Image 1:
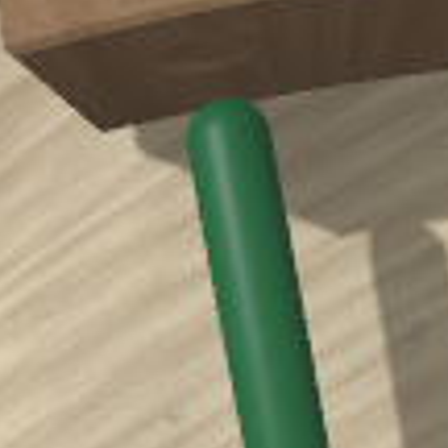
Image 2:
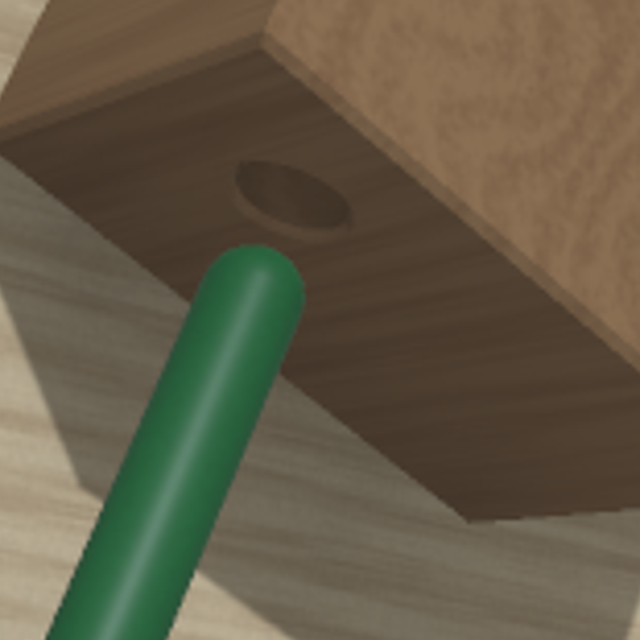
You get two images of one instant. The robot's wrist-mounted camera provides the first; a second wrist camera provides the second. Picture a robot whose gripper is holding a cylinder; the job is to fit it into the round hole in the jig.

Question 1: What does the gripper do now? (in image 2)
It's lined up and straight, so guide it straight in.
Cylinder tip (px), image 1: (221, 100)
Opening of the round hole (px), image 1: (209, 54)
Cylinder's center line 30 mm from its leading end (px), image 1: (281, 422)
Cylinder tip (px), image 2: (269, 255)
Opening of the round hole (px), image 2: (288, 202)
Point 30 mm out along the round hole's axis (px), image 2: (138, 551)
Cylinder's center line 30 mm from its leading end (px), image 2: (117, 612)
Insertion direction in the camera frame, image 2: [0.41, -0.83, 0.38]
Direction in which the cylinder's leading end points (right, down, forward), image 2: [0.41, -0.83, 0.38]
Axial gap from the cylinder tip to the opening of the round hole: 4.6 mm
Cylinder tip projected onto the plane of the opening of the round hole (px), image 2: (291, 204)
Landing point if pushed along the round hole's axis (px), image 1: (213, 53)
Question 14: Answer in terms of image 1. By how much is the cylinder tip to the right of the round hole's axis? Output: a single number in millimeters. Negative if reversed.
0.3
